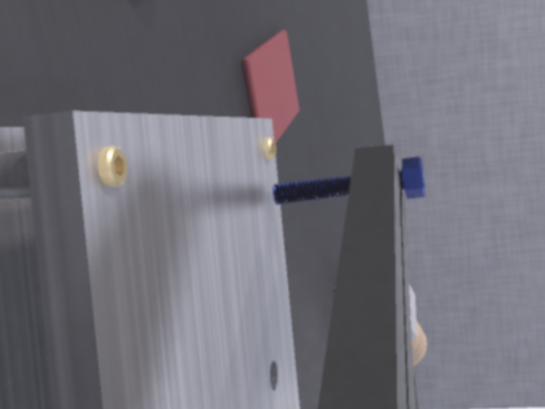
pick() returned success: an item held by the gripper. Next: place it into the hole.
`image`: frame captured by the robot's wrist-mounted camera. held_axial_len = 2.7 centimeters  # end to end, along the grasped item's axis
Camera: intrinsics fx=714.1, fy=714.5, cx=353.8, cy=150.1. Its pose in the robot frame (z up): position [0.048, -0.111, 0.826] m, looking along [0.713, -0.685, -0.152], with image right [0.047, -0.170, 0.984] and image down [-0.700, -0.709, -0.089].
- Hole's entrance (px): (273, 375)
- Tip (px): (275, 194)
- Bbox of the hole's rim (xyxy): [269, 360, 277, 390]
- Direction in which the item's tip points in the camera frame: [-0.98, 0.12, 0.13]
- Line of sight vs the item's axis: 76 deg
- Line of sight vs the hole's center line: 74 deg
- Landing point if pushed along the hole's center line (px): (268, 194)
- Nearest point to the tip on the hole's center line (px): (280, 375)

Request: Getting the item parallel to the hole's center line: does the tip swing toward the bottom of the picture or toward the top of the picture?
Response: Up

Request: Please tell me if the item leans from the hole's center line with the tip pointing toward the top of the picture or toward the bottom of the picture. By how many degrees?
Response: 2 deg down

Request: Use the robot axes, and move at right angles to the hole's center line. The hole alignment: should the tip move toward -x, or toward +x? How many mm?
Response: 25.8 mm -x

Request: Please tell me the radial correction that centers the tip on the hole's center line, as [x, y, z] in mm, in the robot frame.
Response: [-25.8, -17.2, 0.0]

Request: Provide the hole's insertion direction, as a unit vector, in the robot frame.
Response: [0.00, 0.00, -1.00]

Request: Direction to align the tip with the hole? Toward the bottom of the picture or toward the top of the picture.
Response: Down

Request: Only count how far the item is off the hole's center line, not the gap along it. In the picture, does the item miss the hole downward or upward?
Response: It misses upward in the picture.

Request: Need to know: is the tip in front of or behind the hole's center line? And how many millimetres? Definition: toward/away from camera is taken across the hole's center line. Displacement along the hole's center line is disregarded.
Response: 1.3 mm behind

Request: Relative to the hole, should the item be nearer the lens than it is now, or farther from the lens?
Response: Nearer

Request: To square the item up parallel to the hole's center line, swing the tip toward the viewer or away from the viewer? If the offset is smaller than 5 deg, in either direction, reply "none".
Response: none
